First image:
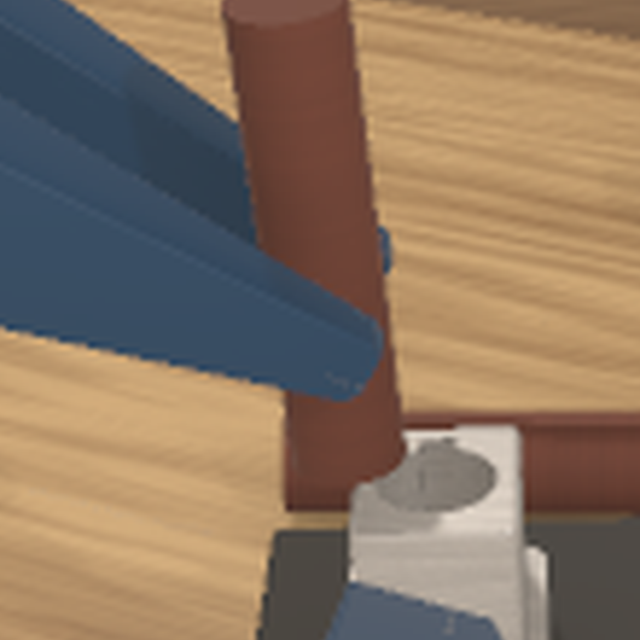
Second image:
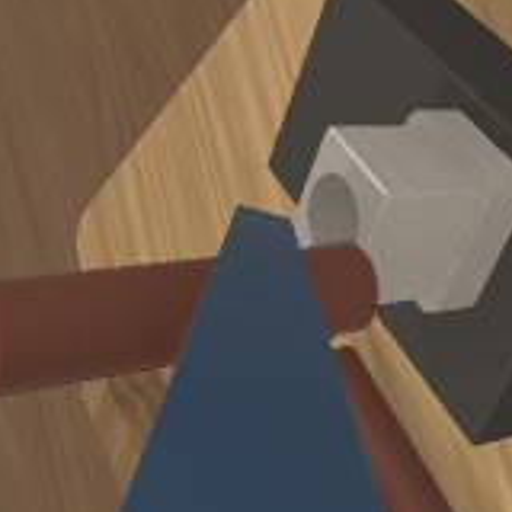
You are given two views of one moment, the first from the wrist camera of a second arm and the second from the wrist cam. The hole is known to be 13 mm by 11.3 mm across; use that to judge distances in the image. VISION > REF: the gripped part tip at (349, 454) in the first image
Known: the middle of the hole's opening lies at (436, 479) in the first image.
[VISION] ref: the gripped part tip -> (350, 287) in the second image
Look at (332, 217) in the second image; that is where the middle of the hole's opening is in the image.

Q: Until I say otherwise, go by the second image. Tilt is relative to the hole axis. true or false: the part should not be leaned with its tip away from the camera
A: true
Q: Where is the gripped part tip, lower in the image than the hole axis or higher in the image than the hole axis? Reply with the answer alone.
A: Lower
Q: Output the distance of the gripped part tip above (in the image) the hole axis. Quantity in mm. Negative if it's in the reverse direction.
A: -9
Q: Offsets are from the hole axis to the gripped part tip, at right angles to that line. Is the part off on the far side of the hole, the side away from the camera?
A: No
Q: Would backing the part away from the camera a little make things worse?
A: No
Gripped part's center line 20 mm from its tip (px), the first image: (322, 263)
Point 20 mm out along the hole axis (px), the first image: (422, 283)
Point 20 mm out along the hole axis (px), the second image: (188, 228)
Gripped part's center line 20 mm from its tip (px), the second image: (208, 306)
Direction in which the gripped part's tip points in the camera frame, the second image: [0.80, 0.01, 0.60]
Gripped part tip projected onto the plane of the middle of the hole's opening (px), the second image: (353, 286)
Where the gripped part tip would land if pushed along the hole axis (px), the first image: (349, 458)
